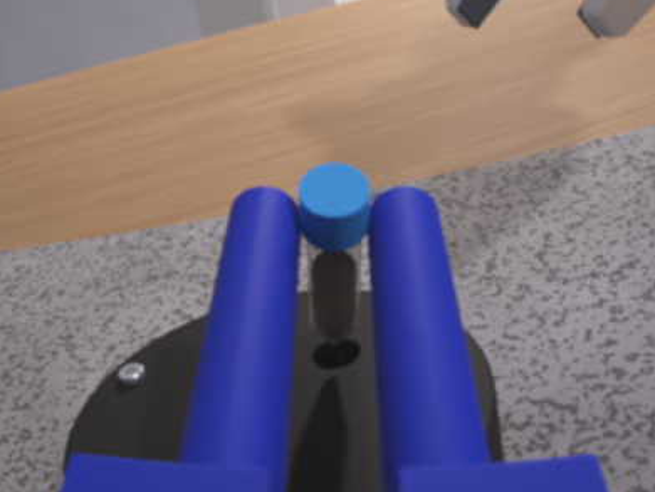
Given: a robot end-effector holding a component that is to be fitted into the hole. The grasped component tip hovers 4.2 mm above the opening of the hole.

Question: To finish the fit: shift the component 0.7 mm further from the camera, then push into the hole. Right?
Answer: Not yet. Swing the component's back end 7° to the left and 26° further from the camera, pivoting on its tip. Then make that move, and push it straight in.
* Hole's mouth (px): (335,353)
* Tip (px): (334,340)
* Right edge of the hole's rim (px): (359,347)
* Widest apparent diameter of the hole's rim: 48 px
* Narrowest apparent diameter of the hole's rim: 28 px
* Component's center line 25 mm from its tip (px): (334,278)
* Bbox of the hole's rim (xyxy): [312, 338, 359, 368]
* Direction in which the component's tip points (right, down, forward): [0.00, 0.79, 0.62]
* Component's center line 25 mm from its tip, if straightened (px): (310,247)
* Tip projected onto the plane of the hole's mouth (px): (337,354)
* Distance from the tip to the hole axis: 0.8 mm
